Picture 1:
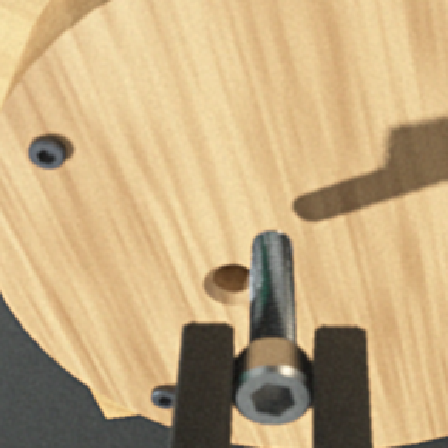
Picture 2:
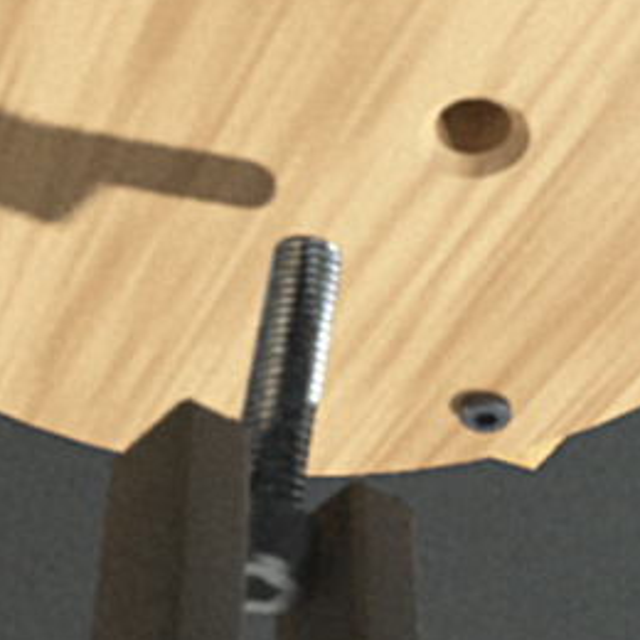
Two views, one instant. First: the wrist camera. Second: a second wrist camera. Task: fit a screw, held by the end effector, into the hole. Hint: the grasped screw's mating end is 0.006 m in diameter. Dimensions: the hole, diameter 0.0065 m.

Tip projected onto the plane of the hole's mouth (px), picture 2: [309, 202]
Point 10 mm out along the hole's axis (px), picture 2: [479, 225]

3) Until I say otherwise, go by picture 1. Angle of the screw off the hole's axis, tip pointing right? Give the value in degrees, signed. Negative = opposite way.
-1

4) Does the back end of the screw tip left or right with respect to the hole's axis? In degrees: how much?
Right, 1 degree
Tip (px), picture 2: [307, 253]
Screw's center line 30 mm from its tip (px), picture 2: [247, 586]
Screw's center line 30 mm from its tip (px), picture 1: [272, 399]
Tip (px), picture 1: [272, 245]
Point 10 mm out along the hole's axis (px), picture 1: [230, 335]
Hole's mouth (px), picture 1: [233, 285]

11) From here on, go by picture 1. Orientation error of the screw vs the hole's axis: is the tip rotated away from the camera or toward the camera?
Away
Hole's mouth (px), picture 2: [473, 138]
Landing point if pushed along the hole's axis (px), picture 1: [272, 216]

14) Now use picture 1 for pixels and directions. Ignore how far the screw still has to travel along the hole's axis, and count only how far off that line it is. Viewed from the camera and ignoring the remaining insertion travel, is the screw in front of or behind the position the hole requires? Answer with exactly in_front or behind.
in_front

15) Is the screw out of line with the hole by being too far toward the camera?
Yes

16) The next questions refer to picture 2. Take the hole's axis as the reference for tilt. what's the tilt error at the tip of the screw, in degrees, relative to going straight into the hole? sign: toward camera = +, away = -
+7°

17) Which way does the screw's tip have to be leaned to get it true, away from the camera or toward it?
Away

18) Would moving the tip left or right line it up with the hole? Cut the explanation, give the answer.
Right

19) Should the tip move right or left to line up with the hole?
Right
